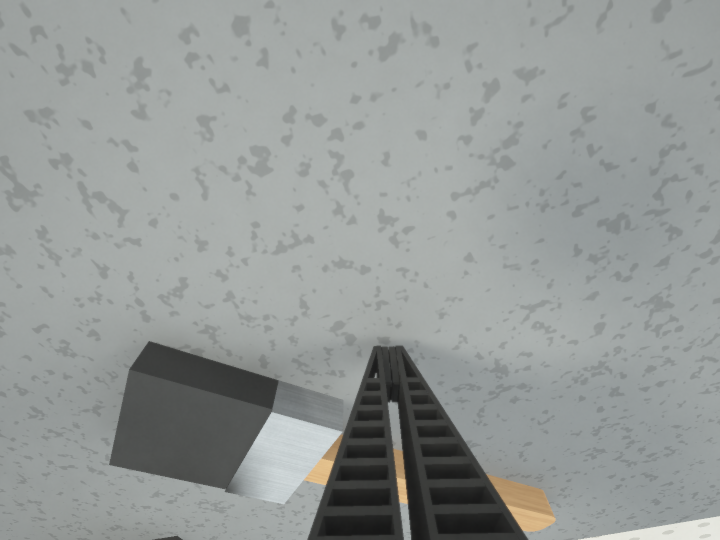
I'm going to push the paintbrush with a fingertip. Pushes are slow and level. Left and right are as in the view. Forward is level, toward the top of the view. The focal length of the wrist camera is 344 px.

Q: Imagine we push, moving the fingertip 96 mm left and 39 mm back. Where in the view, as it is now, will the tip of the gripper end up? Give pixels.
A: (134, 429)

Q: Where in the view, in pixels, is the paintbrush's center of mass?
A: (314, 455)

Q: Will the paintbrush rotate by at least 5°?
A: Yes.

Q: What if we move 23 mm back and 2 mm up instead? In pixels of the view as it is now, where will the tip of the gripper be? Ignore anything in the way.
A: (385, 403)
